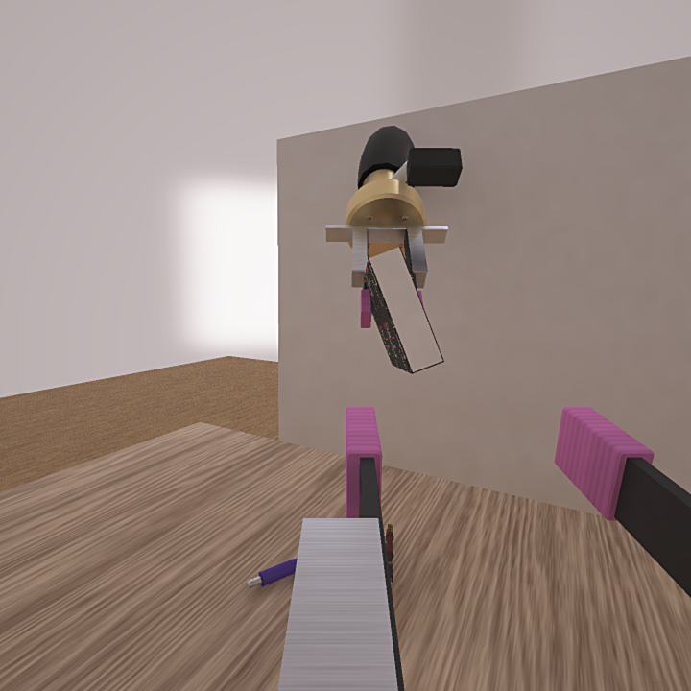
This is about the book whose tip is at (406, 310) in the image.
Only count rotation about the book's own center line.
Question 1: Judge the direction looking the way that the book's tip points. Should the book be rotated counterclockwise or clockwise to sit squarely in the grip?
counterclockwise
